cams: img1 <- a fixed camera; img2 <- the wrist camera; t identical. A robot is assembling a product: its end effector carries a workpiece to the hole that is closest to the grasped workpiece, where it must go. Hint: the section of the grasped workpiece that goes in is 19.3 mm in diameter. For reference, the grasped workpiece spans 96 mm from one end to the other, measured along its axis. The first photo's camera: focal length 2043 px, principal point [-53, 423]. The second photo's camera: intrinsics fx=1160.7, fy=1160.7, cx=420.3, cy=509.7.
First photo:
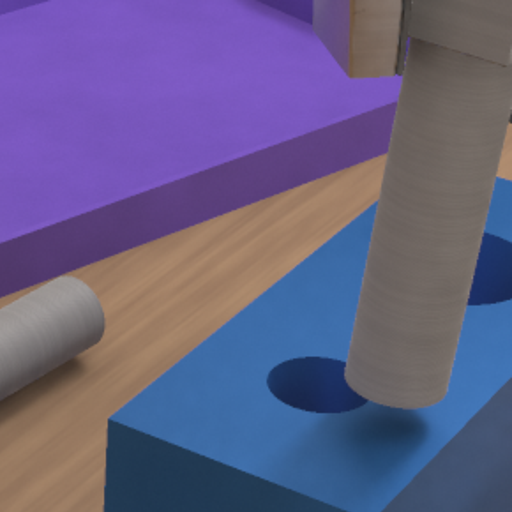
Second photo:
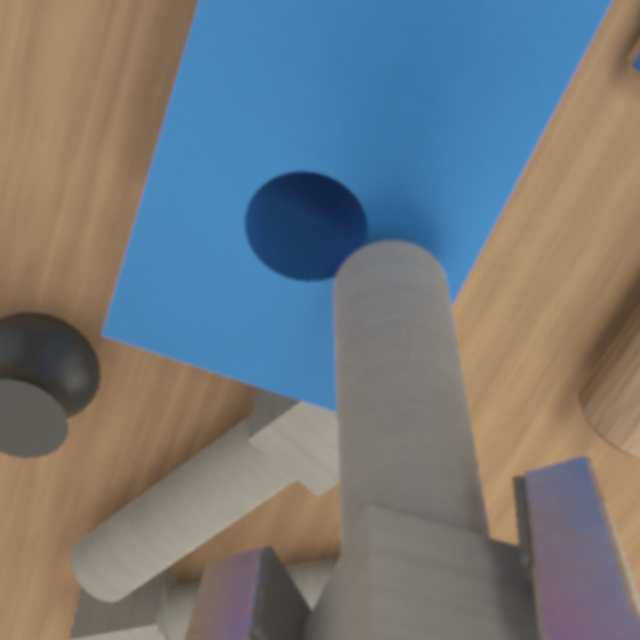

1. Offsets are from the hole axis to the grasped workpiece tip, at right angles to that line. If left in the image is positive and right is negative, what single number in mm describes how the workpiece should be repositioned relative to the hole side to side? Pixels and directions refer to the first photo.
+14.1 mm
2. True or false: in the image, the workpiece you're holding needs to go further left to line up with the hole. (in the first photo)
True
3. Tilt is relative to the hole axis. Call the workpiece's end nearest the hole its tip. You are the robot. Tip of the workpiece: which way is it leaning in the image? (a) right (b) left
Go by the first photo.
b
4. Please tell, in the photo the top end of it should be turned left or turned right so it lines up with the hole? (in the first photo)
left
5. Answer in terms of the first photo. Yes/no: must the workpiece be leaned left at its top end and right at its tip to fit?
yes
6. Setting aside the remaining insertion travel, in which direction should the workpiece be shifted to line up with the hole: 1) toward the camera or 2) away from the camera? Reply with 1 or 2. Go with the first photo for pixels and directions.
2
